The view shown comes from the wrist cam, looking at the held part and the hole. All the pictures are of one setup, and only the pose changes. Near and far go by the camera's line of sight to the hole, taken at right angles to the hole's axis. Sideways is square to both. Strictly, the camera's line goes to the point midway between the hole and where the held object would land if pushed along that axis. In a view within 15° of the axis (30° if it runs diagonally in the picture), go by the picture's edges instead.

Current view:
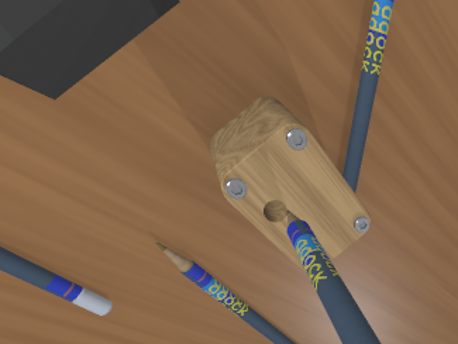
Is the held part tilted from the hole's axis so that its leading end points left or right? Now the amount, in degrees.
0.0°
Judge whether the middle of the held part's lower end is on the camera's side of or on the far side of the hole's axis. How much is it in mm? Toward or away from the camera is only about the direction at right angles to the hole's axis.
Far side, 1 mm
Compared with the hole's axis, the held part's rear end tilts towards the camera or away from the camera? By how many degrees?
0.0°
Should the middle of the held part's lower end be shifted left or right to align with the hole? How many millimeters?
Left, 4 mm

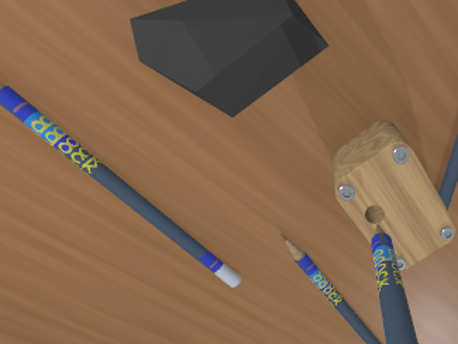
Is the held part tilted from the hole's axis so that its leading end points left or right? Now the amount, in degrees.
Right, 1.6°
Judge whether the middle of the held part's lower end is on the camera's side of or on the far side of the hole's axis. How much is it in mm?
0 mm
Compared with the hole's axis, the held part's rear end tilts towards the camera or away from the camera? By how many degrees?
Towards, 1.3°
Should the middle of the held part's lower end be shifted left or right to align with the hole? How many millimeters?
0 mm

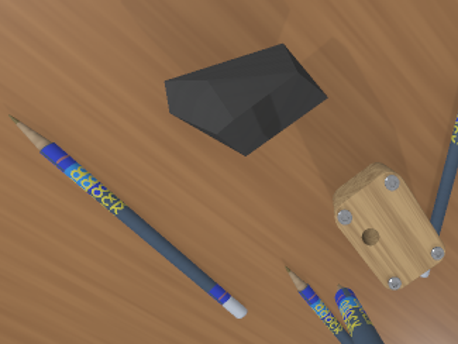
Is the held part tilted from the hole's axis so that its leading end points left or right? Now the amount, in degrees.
Left, 7.6°
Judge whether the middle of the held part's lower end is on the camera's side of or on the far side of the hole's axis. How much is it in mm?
Far side, 11 mm
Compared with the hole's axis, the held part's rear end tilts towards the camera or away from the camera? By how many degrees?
Towards, 3.4°
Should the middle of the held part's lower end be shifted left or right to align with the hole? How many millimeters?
Right, 19 mm

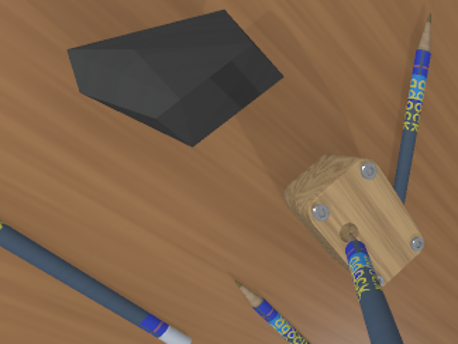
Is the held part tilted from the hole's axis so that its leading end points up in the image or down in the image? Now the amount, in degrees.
Up, 14.6°
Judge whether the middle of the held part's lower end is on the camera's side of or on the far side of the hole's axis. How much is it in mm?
Camera's side, 4 mm
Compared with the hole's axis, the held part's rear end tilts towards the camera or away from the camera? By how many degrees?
Towards, 6.6°

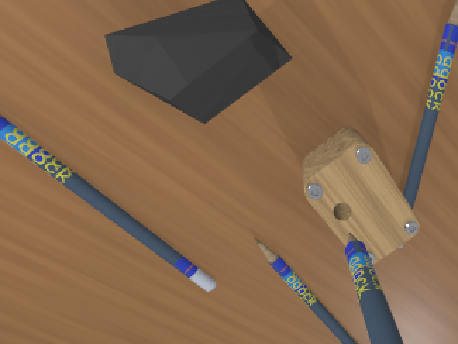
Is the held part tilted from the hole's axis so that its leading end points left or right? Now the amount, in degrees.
0.0°
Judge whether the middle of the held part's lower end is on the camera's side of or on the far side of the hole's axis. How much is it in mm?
0 mm
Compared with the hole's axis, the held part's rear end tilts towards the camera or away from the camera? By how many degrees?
0.0°
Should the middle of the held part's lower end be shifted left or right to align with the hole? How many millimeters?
0 mm

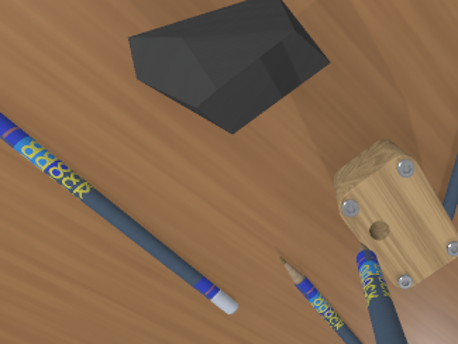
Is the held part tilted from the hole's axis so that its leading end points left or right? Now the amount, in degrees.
0.0°
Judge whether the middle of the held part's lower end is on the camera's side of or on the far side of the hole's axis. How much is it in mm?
Far side, 2 mm
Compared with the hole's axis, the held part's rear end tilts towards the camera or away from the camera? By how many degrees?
0.0°
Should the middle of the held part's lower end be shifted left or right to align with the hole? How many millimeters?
Right, 9 mm

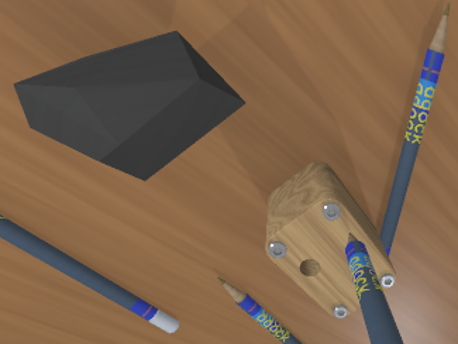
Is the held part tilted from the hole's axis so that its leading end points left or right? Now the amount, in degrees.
Right, 0.4°
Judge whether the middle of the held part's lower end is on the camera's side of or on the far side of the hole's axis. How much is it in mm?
Camera's side, 13 mm
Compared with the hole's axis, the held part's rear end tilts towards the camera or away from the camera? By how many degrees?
Towards, 4.6°
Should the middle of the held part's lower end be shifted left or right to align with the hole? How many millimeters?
Left, 19 mm

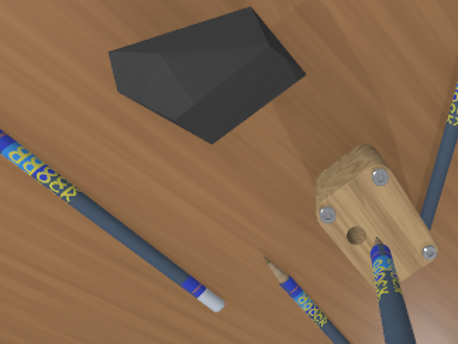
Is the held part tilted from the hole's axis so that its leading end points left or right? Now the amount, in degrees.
Right, 3.2°
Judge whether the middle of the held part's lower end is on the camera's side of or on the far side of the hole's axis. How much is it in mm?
0 mm
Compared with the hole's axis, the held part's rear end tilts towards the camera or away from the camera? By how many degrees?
Towards, 1.4°
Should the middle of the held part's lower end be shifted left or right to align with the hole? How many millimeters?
Left, 8 mm
